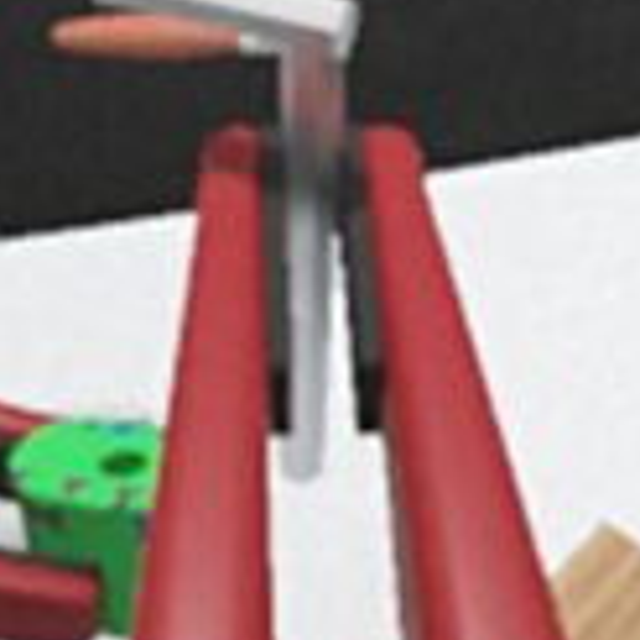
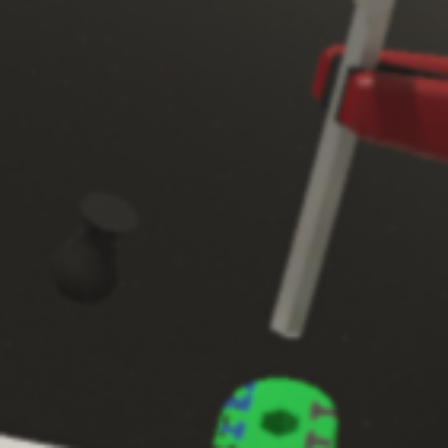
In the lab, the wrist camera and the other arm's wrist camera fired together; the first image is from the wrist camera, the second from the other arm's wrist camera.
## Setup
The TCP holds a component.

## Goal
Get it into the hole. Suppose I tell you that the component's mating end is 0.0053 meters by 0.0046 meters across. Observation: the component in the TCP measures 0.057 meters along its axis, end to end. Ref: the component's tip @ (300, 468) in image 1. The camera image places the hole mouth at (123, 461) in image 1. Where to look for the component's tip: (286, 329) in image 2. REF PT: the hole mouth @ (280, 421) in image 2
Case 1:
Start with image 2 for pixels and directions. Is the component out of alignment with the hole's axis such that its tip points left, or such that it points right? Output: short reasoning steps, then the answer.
Tip at (286, 329)
30 mm back along its center line: (337, 144)
If it were straight, that would be at (291, 152)
The difference has a component of 47.1 px right
At about 7.31 px/mm, that's 47.1 / 7.31 = 6.4 mm
Its back end leans asin(6.4 / 30) = 12° that way, so its tip points left
So: Left

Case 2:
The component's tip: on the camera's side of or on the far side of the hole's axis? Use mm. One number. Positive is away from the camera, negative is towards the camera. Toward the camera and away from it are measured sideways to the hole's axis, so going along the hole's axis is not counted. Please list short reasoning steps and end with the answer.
Image 2: tip at (286, 329), hole at (280, 421)
Image 1: tip at (300, 468), hole at (123, 461)
Let g be the gap along the axis, d the offset away from image 2's camera, and s the offset to the right in image 2
s ≈ 0.5 mm
In image 2 it looks 13.9 mm out along the axis: 0.74 g + 0.67 d = 13.9
In image 1 it looks -3.9 mm out along the axis: 0.83 g - 0.23 d - 0.5 s = -3.9
Solving: g = 1.0 mm, d = 19.6 mm
So: 19.6

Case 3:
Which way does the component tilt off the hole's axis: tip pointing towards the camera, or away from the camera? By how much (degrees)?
Towards, 10 degrees
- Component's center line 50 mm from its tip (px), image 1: (313, 64)
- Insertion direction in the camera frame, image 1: [0.11, 0.94, 0.32]
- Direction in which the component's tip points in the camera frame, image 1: [0.00, 0.83, 0.55]
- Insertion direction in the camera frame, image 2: [0.03, 0.76, 0.65]
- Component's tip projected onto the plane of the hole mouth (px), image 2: (286, 334)
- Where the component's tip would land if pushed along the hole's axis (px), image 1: (301, 476)

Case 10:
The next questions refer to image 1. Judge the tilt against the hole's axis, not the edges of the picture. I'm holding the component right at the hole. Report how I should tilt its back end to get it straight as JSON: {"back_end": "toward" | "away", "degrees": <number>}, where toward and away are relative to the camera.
{"back_end": "away", "degrees": 15}
